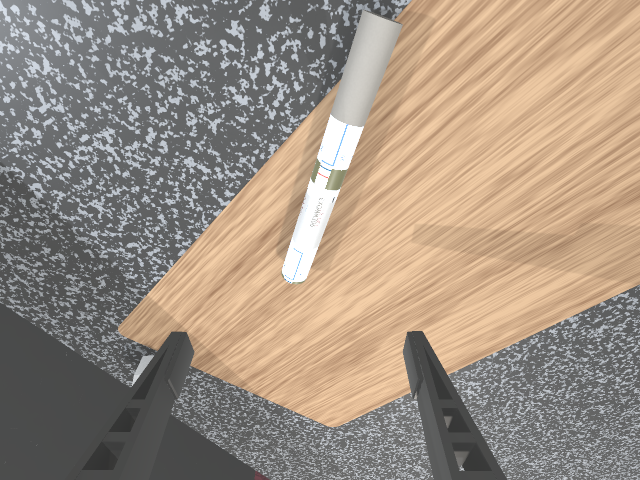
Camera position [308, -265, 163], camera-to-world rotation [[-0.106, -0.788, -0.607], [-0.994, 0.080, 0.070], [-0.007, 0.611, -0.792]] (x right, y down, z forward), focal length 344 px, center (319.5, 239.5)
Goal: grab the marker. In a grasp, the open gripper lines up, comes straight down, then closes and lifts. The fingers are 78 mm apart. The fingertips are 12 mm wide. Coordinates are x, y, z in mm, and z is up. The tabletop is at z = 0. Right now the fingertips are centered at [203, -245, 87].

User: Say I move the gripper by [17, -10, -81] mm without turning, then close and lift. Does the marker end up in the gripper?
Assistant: Yes

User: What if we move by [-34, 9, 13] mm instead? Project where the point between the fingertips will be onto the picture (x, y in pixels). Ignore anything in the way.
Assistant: [286, 421]

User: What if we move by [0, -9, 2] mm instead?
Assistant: [320, 344]

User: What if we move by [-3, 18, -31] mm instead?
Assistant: [263, 288]

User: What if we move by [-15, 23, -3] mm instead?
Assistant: [247, 362]

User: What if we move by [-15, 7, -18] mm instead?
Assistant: [288, 329]

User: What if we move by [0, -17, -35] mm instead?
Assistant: [339, 273]
